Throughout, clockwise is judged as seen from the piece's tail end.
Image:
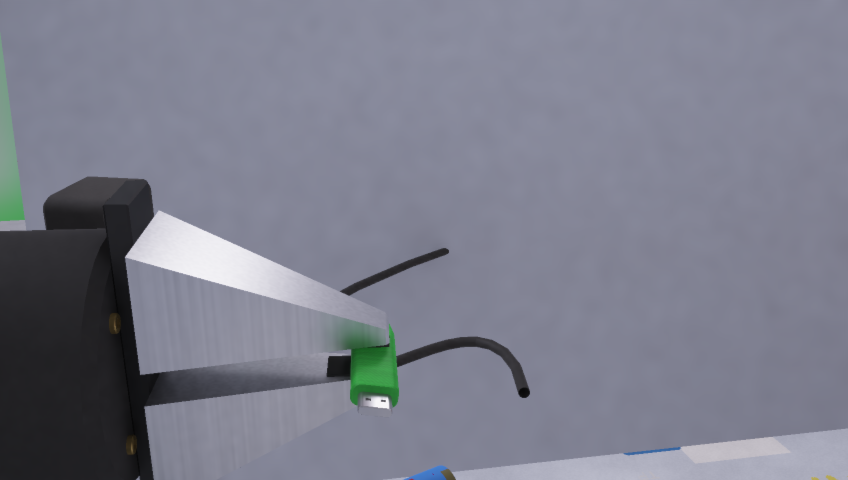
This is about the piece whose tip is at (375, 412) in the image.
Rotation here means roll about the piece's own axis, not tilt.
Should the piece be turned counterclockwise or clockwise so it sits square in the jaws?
Clockwise
